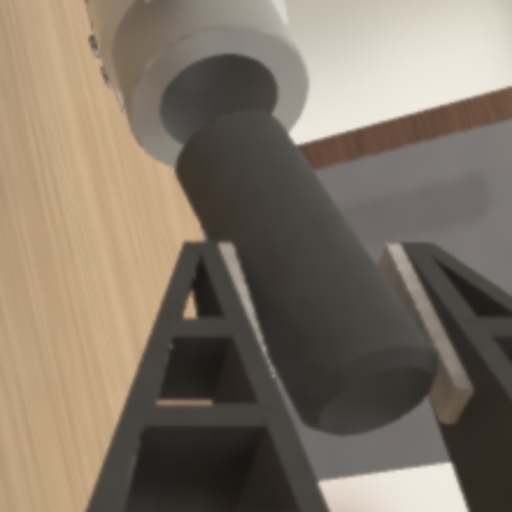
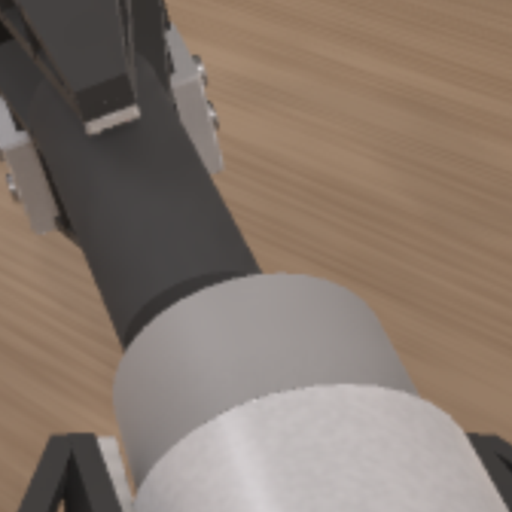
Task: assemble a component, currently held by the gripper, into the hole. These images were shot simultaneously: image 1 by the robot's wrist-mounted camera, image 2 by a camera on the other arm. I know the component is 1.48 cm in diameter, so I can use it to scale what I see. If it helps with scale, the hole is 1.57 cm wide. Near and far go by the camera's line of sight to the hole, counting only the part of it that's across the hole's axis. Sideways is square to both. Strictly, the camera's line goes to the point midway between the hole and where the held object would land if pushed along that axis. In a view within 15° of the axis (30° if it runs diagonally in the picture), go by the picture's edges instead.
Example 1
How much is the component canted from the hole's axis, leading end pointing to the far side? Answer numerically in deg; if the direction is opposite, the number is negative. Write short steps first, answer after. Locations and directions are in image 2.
Leading end at (204, 338)
30 mm back along its center line: (110, 140)
If it were straight, that would be at (139, 167)
The difference has a component of 38.7 px to the near side
At about 7.36 px/mm, that's 38.7 / 7.36 = 5.3 mm
Its back end leans asin(5.3 / 30) = 10° that way, so its leading end points to the far side
Final answer: 10
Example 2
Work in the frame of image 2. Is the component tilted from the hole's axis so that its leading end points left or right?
right
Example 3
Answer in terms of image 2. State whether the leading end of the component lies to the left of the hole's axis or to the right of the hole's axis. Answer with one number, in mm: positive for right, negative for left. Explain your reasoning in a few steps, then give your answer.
Leading end at (204, 338), hole at (245, 376)
Gap along the axis ≈ 6.7 mm
Pushed straight in, it lands at (221, 384)
Its miss has a component of 25.4 px left
Scale that way ≈ 11.53 px/mm
Offset = 25.4 / 11.53 = 2.2 mm
Final answer: -2.2
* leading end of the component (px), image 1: (226, 147)
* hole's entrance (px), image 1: (218, 103)
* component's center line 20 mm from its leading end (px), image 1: (294, 264)
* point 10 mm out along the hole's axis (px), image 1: (237, 150)
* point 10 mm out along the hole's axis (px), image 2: (218, 307)
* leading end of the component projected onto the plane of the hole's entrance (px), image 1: (214, 117)
